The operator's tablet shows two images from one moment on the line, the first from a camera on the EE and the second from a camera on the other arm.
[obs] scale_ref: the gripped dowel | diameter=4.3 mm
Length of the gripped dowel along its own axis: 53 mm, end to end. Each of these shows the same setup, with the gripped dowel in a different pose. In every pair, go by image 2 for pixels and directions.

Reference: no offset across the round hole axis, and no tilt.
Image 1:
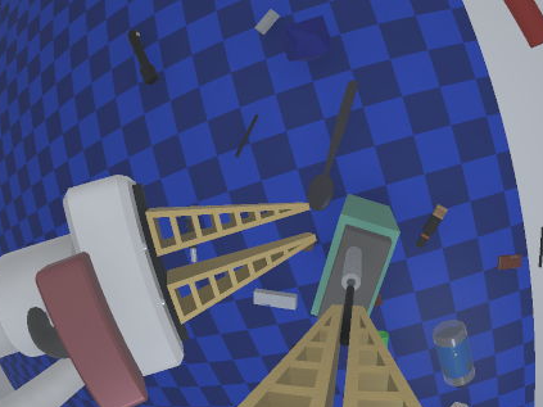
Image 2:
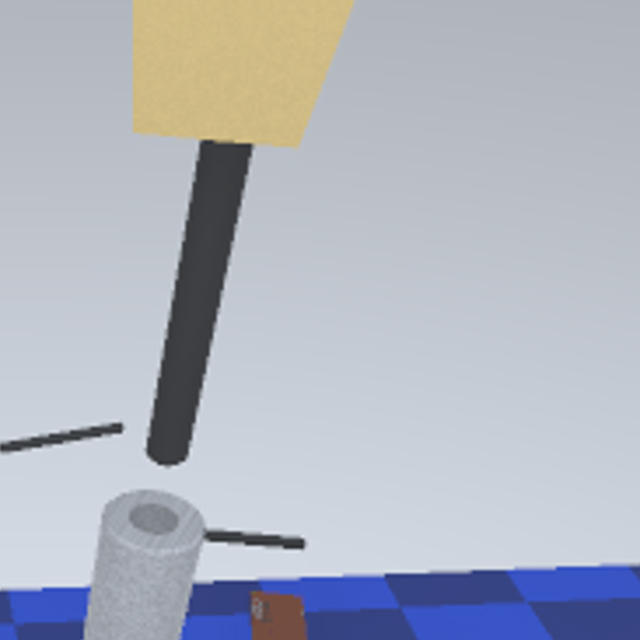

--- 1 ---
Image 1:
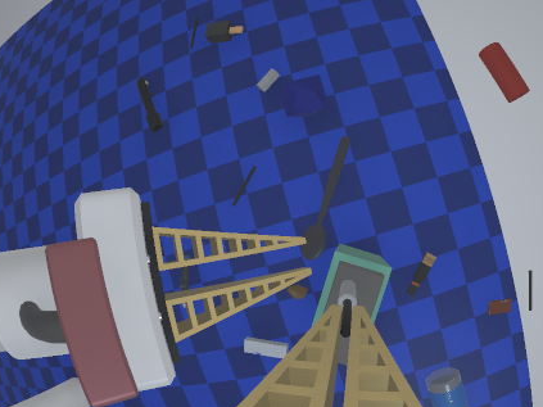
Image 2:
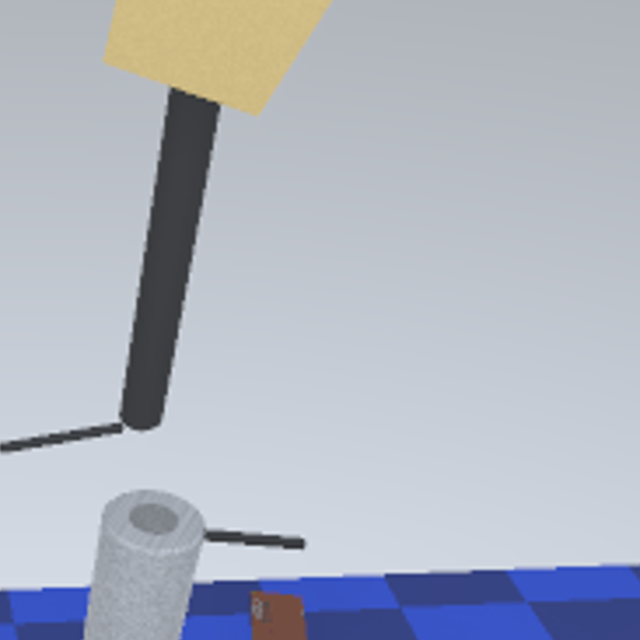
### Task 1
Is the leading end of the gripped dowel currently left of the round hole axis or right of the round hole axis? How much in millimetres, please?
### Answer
left, 3.2 mm
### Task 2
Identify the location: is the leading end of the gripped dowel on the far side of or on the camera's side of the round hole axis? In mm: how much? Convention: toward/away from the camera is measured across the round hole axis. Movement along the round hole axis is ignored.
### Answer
far side, 0.2 mm
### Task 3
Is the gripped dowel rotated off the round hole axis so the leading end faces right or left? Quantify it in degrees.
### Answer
0°
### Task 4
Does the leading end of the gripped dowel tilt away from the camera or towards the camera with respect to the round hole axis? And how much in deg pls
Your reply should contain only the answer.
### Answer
0°
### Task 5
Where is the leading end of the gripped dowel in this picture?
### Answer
(139, 422)
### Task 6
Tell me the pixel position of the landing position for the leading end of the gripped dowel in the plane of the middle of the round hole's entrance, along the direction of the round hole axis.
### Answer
(124, 512)

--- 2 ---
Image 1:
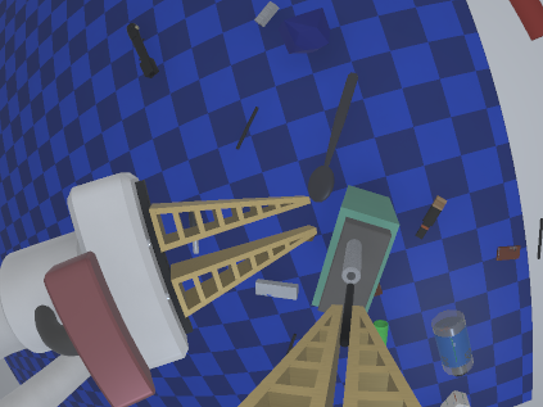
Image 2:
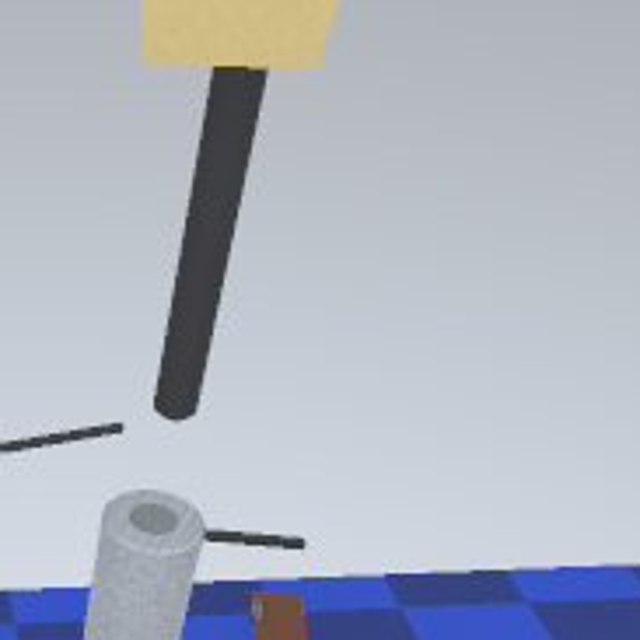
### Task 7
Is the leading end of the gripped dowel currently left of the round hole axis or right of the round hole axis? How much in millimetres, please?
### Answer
left, 0.1 mm
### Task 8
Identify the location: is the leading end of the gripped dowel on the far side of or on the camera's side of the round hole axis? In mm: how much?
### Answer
far side, 0.2 mm
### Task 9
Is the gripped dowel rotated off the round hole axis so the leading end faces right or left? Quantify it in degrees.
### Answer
0°
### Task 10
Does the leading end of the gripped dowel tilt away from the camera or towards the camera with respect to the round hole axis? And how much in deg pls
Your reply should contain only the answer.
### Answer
0°
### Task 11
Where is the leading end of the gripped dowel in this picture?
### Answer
(173, 412)
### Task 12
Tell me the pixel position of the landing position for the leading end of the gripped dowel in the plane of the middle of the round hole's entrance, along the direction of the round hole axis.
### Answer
(153, 517)

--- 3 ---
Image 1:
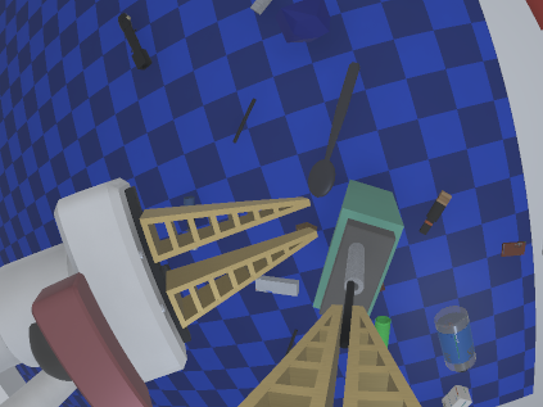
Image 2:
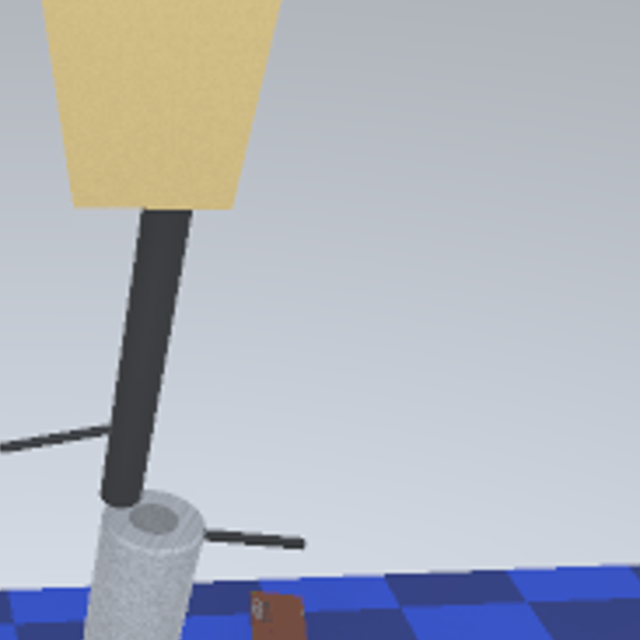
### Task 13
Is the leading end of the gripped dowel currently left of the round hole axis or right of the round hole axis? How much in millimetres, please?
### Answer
left, 3.8 mm
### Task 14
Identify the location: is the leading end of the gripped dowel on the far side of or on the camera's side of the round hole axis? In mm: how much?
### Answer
camera's side, 1.6 mm
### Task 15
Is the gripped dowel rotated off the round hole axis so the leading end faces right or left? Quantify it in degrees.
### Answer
0°
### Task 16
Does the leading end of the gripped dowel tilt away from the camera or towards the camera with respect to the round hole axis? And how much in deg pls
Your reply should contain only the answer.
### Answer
0°
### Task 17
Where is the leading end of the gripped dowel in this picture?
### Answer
(119, 500)
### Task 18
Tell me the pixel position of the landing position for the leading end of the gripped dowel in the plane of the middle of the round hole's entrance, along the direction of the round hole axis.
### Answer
(116, 521)

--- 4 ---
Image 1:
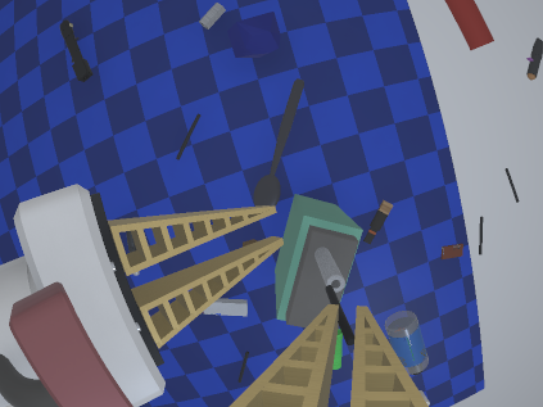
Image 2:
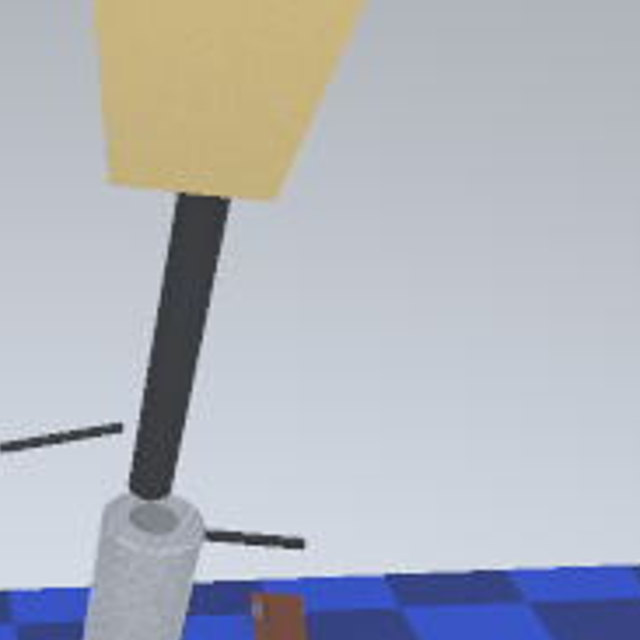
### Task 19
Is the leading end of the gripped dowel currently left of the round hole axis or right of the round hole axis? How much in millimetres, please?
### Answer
left, 1.0 mm
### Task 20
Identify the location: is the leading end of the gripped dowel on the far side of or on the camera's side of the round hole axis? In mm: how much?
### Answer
camera's side, 5.2 mm
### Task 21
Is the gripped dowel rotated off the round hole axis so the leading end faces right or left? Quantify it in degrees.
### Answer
0°
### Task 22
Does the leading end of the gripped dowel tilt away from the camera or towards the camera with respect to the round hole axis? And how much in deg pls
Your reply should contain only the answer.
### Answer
0°
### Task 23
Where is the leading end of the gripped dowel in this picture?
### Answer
(148, 492)
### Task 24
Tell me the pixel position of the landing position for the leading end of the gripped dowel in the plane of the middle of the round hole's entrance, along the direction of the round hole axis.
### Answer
(138, 547)
